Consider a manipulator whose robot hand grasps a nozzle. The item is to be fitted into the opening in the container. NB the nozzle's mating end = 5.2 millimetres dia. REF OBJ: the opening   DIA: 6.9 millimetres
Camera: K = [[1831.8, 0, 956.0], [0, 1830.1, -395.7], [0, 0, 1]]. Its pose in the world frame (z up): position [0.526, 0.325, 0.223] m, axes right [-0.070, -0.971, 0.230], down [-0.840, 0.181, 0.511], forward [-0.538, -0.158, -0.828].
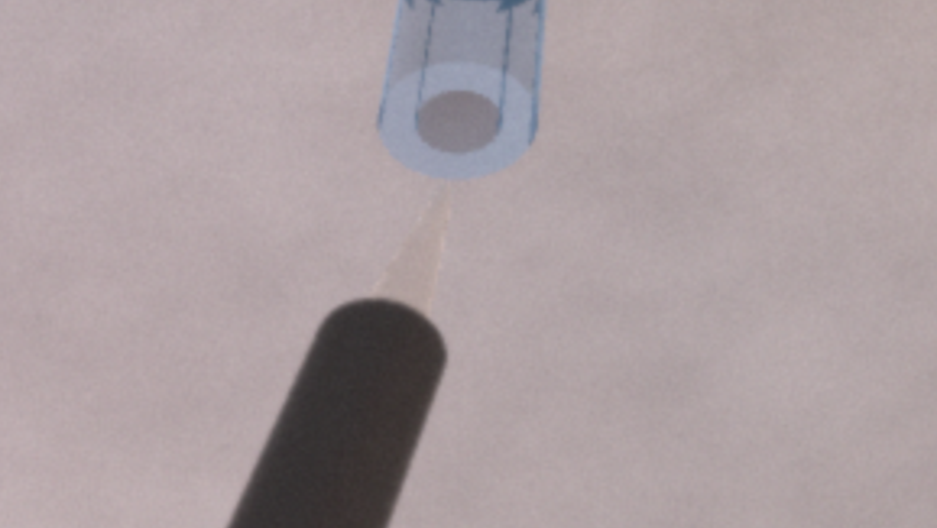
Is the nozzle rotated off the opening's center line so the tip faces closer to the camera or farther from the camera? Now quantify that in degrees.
6 degrees farther
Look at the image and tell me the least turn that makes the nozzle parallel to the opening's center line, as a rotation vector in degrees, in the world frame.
[8, -9, 0]
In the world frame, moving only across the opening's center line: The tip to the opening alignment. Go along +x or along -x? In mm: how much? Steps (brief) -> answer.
Move right ≈ 0.2 mm, along [-0.29, -0.95, 0.09]
Move farther from the camera ≈ 1.0 mm, along [-0.95, 0.30, 0.04]
x: 0.2 × -0.29 + 1.0 × -0.95 = -1.0 mm
Answer: 1.0 mm -x
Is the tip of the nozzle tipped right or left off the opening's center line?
right
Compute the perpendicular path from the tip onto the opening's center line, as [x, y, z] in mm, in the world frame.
[-1.1, 0.1, 0.1]
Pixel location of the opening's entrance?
[458, 122]
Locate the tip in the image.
[447, 187]
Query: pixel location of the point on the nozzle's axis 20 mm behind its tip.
[369, 377]
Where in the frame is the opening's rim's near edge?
[462, 90]
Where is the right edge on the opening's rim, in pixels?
[501, 124]
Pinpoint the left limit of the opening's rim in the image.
[414, 119]
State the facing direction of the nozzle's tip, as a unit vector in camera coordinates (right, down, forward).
[0.00, -0.34, 0.94]
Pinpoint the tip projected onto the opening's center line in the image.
[449, 197]
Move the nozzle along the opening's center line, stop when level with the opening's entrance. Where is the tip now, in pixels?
[456, 112]
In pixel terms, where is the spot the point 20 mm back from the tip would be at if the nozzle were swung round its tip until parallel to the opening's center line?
[420, 406]
